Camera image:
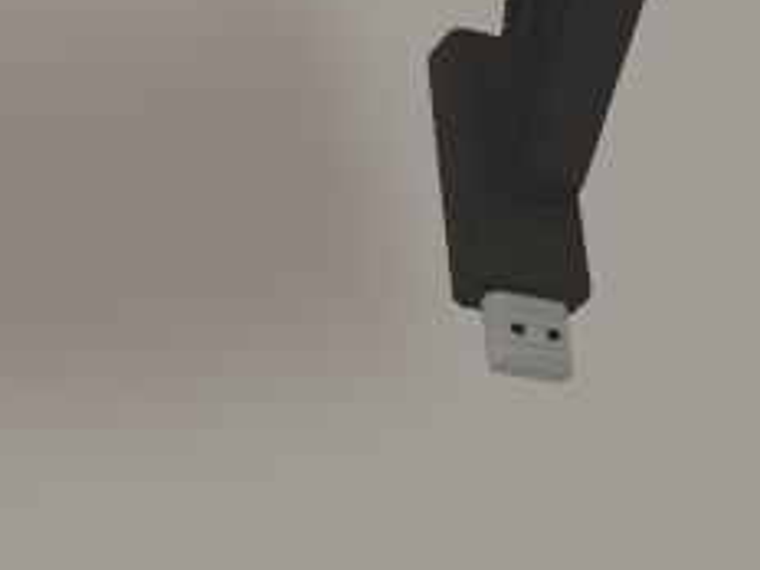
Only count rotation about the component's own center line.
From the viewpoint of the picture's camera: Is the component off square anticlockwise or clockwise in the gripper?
Clockwise

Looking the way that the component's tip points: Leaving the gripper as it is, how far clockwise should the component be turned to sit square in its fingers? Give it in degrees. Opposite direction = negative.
17

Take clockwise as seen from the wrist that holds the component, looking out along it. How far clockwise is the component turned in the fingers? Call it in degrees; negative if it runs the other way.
-17

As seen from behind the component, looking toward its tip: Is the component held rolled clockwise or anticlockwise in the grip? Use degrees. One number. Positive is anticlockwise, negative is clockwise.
17
